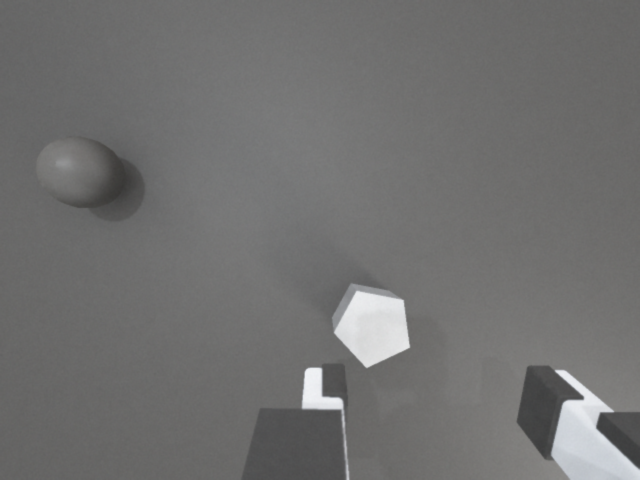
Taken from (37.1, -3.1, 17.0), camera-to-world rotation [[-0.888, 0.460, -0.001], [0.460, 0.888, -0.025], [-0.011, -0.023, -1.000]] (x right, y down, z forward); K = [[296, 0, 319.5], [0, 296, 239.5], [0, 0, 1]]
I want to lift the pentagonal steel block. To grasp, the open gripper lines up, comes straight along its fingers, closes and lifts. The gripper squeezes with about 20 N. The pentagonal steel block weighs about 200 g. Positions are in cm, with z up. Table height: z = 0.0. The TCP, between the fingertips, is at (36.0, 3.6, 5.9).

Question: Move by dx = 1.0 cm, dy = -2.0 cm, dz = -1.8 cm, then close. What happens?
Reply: The fingers miss it, and close on air.

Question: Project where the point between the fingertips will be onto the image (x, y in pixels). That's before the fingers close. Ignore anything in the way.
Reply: (375, 342)

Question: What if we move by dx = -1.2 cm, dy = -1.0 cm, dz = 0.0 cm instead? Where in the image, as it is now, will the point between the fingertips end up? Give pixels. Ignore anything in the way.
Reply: (448, 355)

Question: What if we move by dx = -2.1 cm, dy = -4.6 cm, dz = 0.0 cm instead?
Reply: (424, 255)

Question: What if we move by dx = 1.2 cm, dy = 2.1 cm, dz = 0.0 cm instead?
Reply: (429, 459)

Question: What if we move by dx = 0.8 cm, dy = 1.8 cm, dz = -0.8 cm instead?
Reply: (429, 435)

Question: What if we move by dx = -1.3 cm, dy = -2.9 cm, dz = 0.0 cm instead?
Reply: (425, 307)

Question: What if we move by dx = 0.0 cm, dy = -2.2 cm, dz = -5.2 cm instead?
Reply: (378, 310)

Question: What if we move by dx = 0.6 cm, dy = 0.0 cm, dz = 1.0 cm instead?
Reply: (428, 415)
